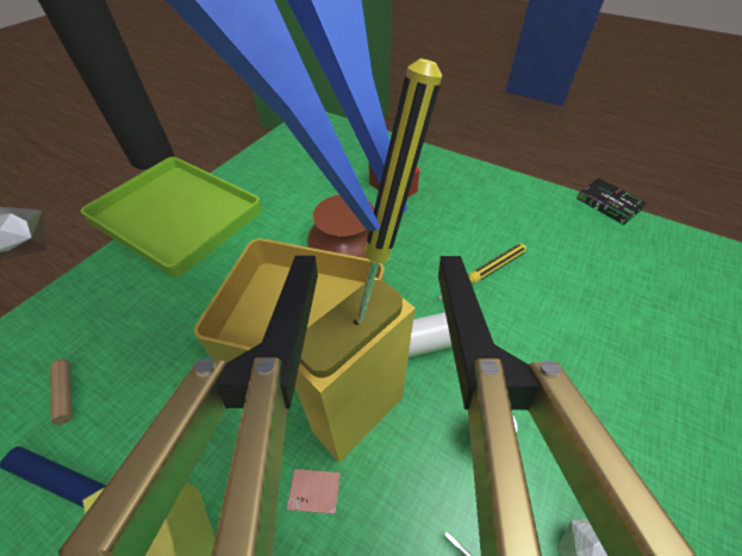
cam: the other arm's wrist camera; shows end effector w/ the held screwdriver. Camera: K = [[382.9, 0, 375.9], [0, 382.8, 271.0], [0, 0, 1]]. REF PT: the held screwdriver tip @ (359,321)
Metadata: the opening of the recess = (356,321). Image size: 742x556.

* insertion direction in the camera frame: [0.00, 0.64, 0.77]
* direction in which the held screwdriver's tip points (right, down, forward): [-0.20, 0.76, 0.62]
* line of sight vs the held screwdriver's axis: 44°
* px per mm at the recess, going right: 2.0
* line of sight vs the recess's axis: 32°
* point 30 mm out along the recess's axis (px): (354,284)
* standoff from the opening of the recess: 2.1 mm
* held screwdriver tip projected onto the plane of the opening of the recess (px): (359,324)
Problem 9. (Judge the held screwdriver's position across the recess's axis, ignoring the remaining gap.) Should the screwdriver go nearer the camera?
No
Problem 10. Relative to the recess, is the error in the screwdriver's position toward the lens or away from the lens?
Toward the lens
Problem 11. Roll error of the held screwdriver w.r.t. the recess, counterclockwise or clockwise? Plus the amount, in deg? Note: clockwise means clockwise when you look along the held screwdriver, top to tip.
Unclear from this view: somewhere between 36° clockwise and 13° counterclockwise. I'd look again from closer, or from another side.
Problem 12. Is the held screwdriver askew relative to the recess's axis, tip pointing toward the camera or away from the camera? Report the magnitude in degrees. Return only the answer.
toward, 10°
